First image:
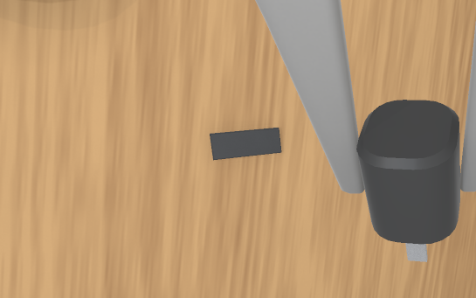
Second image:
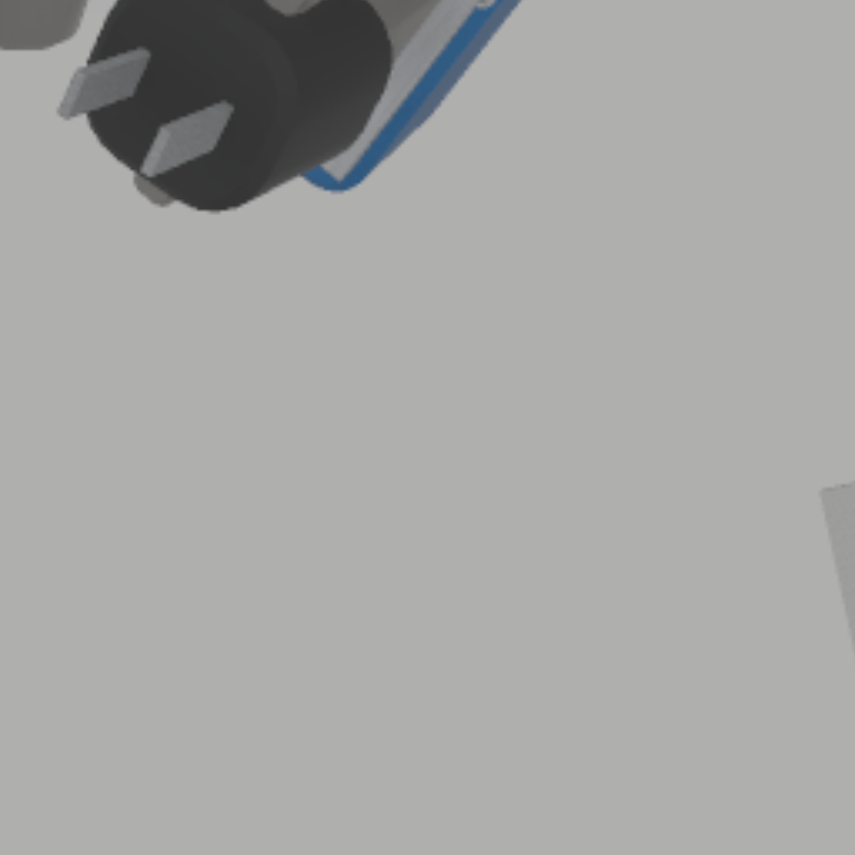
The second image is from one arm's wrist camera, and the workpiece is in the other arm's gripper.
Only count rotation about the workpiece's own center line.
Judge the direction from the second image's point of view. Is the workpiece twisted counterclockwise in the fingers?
Yes

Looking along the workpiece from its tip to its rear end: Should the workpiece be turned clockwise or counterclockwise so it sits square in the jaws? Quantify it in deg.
Clockwise, 9 degrees

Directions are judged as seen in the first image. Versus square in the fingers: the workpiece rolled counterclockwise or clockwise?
Clockwise

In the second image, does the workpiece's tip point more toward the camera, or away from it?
Toward

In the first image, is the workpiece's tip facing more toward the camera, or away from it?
Away
